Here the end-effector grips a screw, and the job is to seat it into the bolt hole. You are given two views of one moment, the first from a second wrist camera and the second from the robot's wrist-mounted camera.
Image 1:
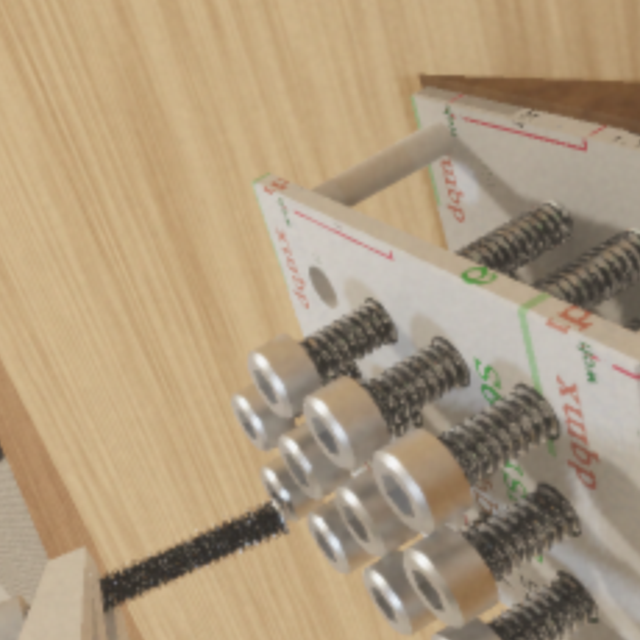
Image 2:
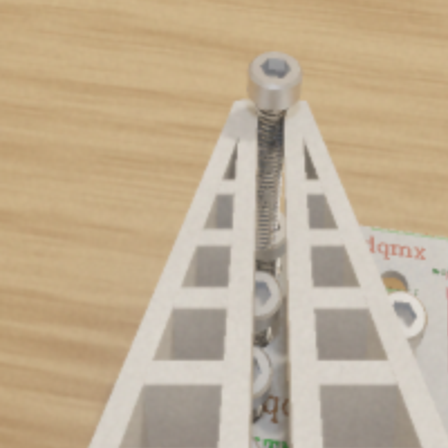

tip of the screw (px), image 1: [282, 515]
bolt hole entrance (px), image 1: [322, 287]
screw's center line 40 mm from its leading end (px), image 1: [23, 628]
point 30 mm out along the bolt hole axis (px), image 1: [130, 395]
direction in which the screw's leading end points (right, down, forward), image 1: [0.92, -0.40, 0.00]
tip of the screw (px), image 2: [261, 238]
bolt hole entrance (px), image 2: [393, 285]
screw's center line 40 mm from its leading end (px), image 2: [274, 85]
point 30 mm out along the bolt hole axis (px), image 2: [412, 209]
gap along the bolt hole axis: 17.8 mm
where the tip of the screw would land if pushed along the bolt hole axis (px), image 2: [259, 282]
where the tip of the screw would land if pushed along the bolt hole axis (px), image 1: [386, 453]

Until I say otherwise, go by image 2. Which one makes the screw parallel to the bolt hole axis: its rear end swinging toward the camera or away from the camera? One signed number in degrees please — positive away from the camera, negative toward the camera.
-9

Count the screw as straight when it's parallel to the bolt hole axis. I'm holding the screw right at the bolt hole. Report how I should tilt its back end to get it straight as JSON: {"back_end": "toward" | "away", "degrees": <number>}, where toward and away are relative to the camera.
{"back_end": "toward", "degrees": 9}
